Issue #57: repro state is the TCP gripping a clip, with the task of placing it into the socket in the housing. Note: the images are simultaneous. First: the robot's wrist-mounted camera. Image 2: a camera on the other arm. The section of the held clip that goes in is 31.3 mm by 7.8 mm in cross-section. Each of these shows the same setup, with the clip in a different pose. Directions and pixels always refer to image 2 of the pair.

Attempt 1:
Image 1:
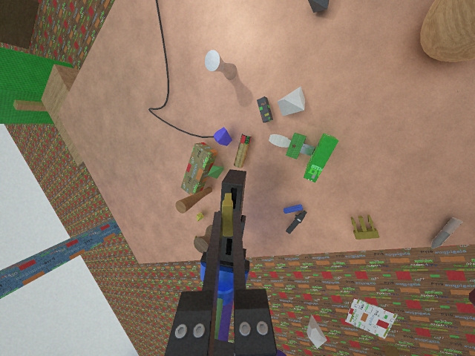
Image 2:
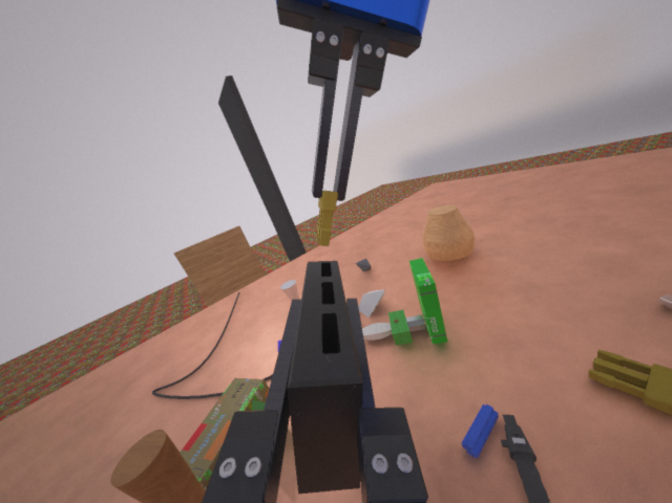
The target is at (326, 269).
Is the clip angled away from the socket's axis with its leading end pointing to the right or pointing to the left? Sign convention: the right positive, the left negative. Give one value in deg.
-8

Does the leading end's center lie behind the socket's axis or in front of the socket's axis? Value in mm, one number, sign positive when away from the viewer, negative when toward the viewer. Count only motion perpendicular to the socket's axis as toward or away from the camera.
3

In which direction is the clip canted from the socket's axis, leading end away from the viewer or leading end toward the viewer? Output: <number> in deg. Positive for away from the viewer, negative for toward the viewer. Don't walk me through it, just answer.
-4
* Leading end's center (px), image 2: (322, 242)

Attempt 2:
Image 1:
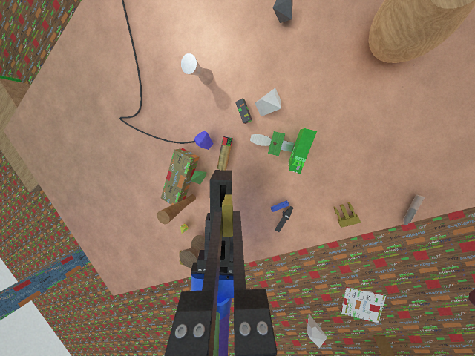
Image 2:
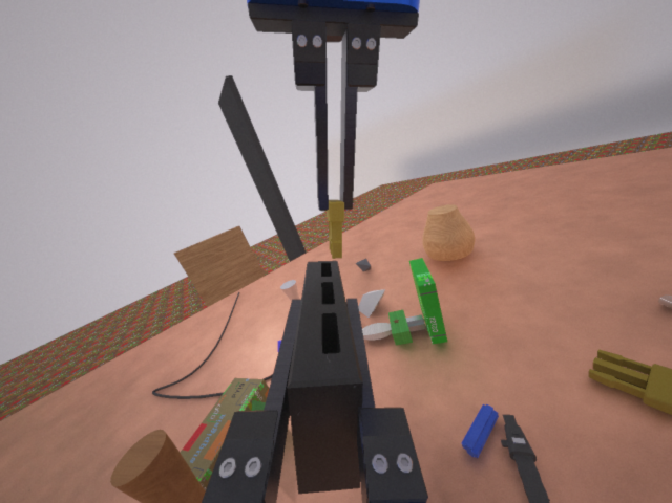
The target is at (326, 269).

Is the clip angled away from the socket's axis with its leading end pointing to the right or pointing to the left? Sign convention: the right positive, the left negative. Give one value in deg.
0

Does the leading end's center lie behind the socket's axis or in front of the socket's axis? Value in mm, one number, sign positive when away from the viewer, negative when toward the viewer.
-6

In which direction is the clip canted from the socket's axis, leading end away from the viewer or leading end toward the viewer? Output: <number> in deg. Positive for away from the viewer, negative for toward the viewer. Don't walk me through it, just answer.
-2
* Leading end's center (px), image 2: (335, 253)

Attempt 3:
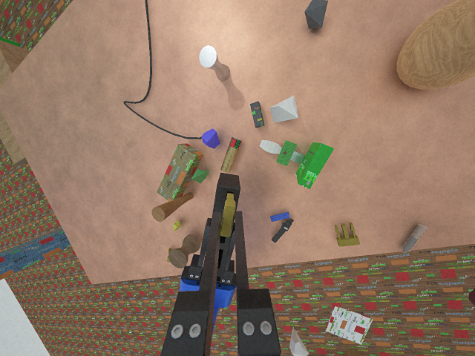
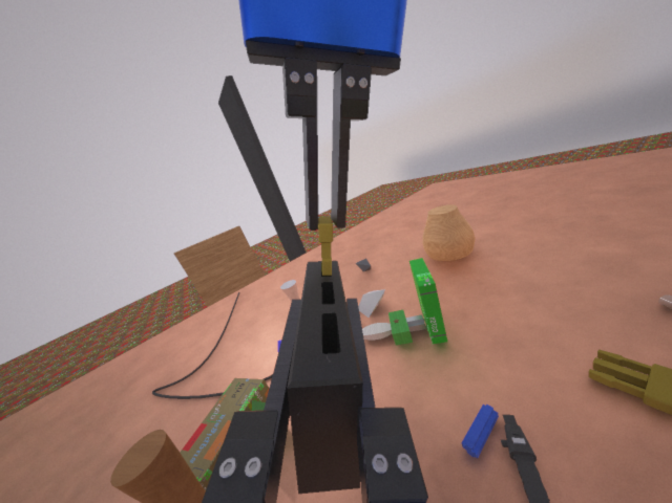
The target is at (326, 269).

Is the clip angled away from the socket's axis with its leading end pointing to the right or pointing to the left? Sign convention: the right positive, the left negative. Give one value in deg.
0

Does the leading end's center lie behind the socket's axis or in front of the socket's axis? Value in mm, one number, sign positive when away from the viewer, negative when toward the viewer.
0

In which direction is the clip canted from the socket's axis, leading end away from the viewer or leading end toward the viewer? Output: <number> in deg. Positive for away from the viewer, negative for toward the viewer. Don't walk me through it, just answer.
0
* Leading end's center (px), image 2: (326, 268)

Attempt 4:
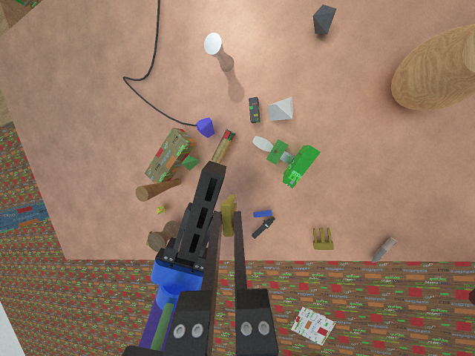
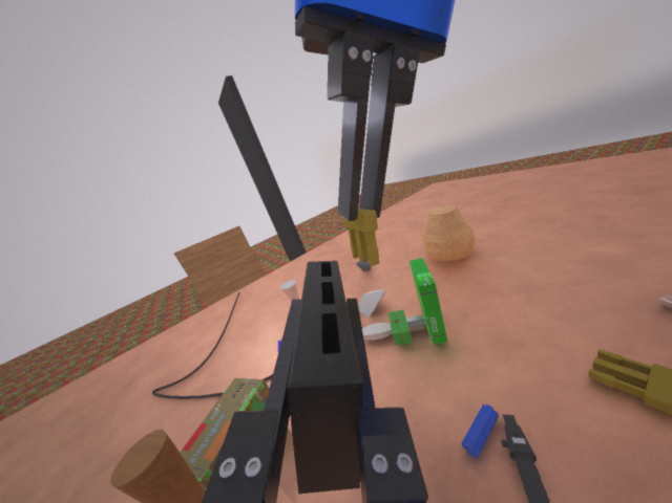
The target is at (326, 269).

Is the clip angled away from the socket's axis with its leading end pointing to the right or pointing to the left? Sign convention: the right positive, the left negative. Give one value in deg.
10

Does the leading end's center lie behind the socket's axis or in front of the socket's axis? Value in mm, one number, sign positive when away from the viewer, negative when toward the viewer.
-3

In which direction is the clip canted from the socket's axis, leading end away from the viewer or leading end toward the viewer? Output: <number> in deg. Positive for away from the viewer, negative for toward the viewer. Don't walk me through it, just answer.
2
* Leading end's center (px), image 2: (365, 260)

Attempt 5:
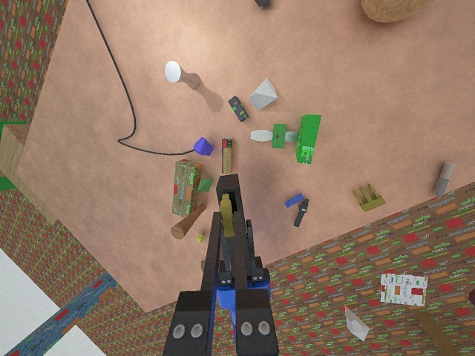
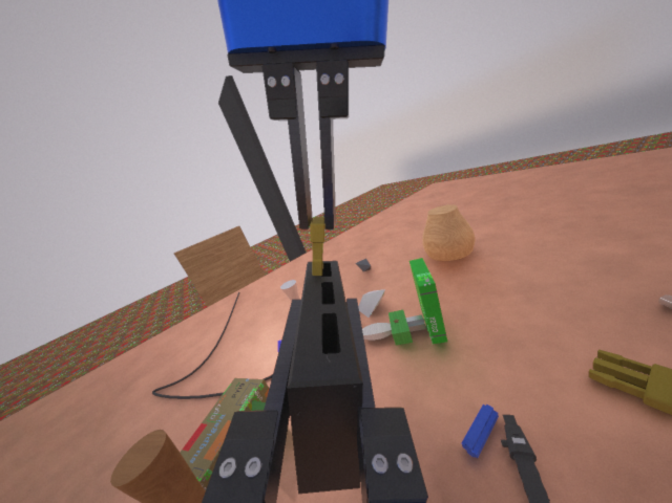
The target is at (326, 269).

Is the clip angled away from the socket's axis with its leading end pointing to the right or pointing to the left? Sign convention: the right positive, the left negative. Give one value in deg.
-3

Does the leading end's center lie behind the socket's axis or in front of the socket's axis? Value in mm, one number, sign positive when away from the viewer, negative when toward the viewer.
0

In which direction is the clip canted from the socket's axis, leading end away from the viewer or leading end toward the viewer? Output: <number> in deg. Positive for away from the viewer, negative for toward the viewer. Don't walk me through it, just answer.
-1
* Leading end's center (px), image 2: (318, 268)
